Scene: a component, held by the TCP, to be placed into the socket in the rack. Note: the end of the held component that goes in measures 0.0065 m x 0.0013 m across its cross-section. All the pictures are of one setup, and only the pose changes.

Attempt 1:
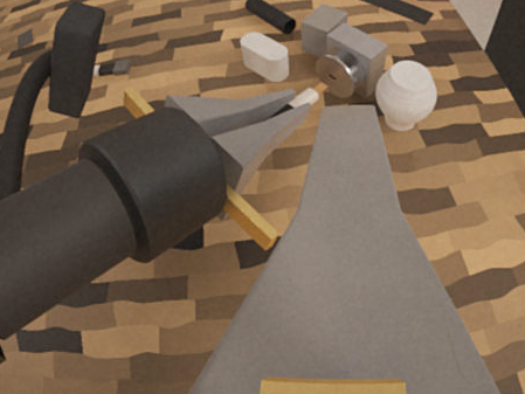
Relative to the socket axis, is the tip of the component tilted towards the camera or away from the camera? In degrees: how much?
3° away
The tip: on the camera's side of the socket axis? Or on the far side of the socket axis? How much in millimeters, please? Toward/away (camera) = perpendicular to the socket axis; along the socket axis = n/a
6.1 mm to the far side
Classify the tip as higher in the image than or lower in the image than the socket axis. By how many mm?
0.8 mm lower

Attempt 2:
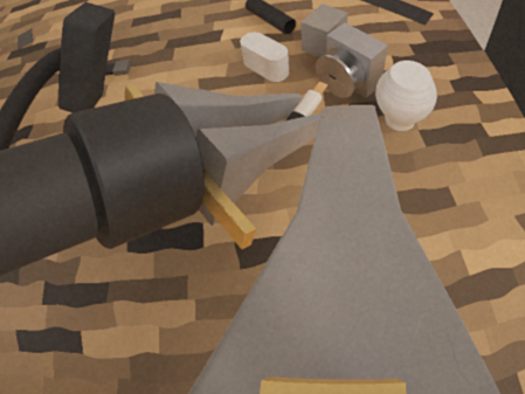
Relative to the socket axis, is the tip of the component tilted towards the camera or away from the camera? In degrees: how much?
8° away
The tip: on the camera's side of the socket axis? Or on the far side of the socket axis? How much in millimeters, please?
3.4 mm to the camera's side
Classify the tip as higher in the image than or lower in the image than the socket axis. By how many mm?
0.3 mm higher

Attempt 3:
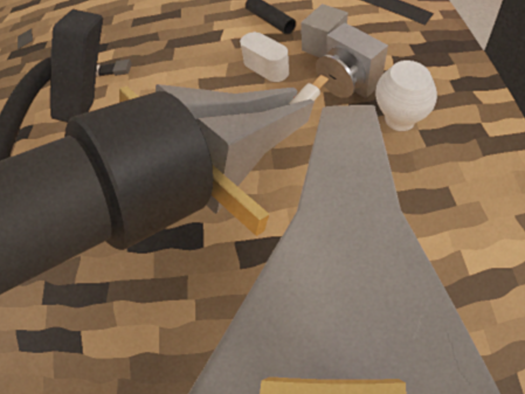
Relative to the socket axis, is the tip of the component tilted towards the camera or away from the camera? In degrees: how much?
2° towards
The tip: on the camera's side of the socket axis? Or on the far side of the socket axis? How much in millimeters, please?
5.0 mm to the camera's side
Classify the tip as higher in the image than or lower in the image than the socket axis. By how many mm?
3.2 mm higher

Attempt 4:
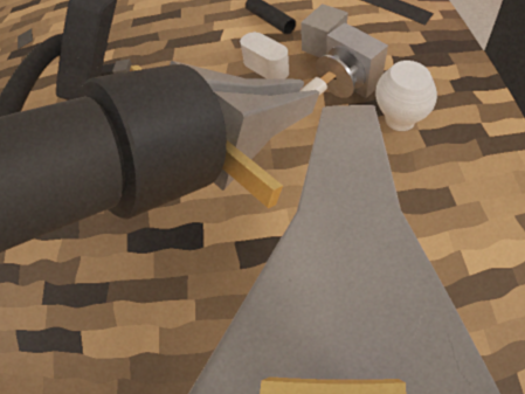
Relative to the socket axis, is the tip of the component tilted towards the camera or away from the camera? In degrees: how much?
0°
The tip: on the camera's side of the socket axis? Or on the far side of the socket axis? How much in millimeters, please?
2.9 mm to the camera's side
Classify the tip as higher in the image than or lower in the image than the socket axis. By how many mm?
1.7 mm higher

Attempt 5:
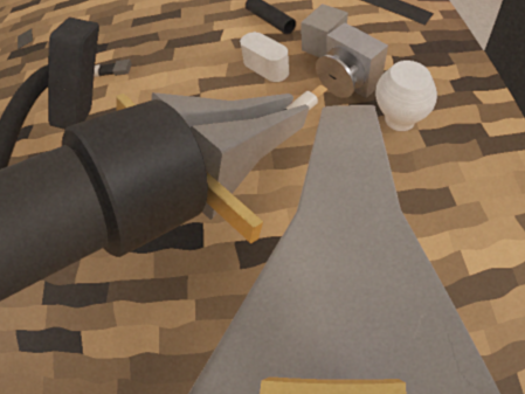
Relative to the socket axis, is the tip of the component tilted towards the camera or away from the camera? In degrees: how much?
1° away
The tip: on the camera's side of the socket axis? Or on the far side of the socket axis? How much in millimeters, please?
1.3 mm to the camera's side
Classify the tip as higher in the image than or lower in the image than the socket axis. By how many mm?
1.9 mm lower

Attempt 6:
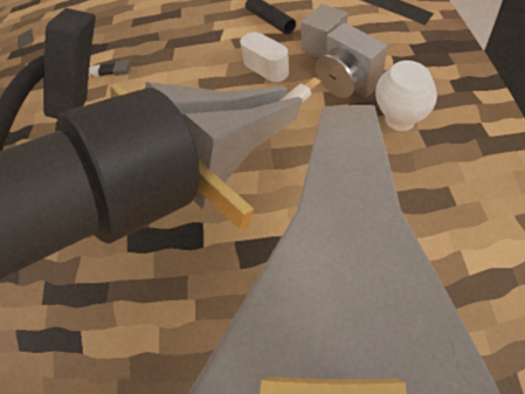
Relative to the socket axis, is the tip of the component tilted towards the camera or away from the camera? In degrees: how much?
0°
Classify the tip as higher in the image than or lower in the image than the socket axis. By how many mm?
5.1 mm higher

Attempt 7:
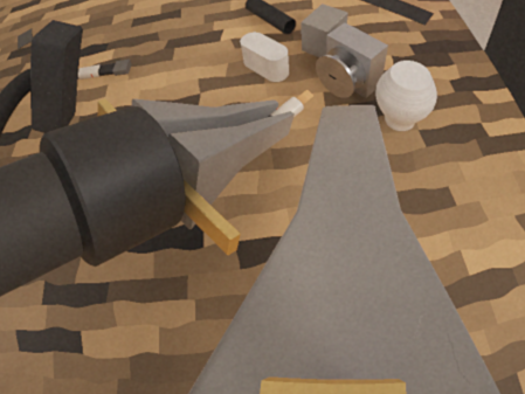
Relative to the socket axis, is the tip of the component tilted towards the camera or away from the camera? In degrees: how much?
0°
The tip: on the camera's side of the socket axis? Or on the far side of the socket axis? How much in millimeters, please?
1.8 mm to the camera's side
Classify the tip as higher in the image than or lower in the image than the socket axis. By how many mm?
1.1 mm higher

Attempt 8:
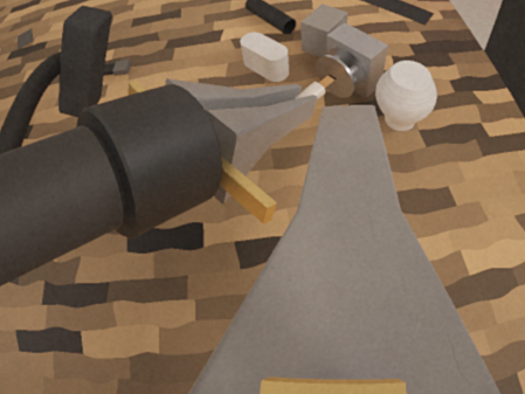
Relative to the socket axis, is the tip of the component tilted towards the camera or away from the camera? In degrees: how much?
0°
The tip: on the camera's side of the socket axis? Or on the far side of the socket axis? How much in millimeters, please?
0.0 mm
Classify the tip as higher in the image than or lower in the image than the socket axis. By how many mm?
0.0 mm
